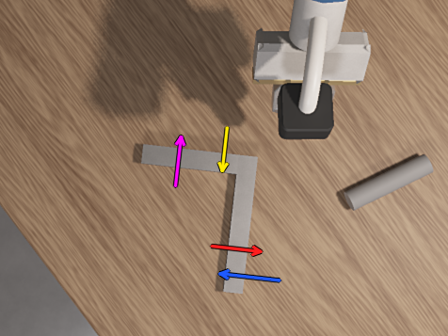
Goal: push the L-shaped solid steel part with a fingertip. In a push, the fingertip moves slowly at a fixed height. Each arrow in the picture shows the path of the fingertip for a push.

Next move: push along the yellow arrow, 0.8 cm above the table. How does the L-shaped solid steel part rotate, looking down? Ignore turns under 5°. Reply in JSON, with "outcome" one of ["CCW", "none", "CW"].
{"outcome": "none"}
